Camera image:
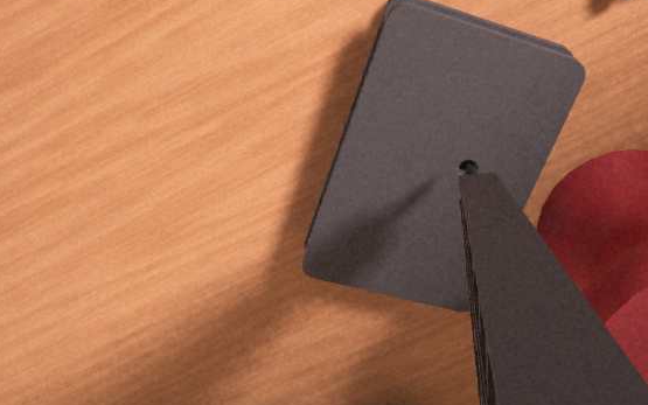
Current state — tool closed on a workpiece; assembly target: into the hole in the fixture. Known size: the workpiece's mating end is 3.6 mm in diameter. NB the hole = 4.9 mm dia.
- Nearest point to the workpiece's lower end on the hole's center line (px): (471, 182)
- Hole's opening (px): (467, 169)
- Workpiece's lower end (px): (469, 164)
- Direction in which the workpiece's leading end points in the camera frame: [-0.06, -0.33, 0.94]
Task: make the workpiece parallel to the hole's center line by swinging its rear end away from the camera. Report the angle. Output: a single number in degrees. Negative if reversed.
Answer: 4
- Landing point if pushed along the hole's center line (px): (464, 151)
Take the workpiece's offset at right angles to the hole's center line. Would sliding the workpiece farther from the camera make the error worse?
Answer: No
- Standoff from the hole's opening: 7.2 mm
